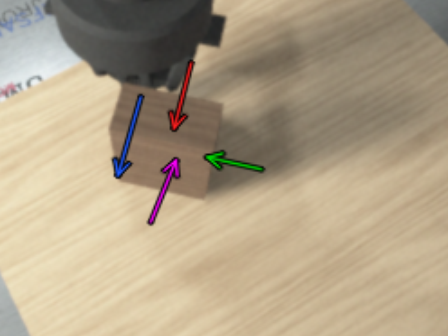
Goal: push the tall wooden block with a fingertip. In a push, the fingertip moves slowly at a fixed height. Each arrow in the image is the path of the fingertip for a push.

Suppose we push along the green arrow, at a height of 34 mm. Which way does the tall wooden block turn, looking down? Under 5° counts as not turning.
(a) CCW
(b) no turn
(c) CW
b
